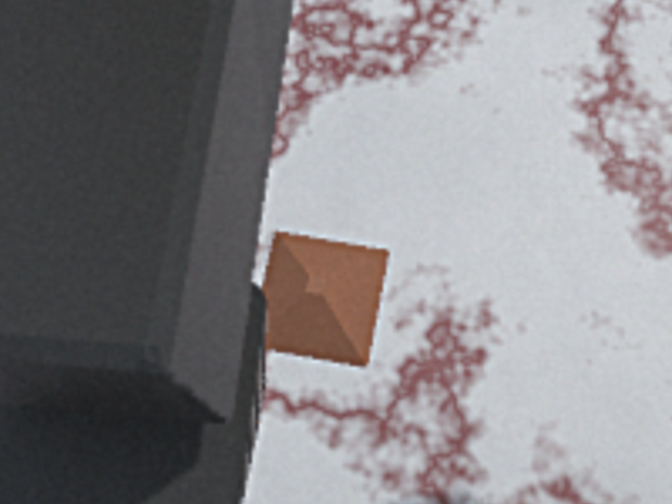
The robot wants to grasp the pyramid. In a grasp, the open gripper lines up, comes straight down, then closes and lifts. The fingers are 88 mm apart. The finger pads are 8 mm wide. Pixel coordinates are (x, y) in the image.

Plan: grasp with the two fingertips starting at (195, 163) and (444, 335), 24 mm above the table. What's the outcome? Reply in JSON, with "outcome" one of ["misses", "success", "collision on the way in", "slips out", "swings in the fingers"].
{"outcome": "misses"}
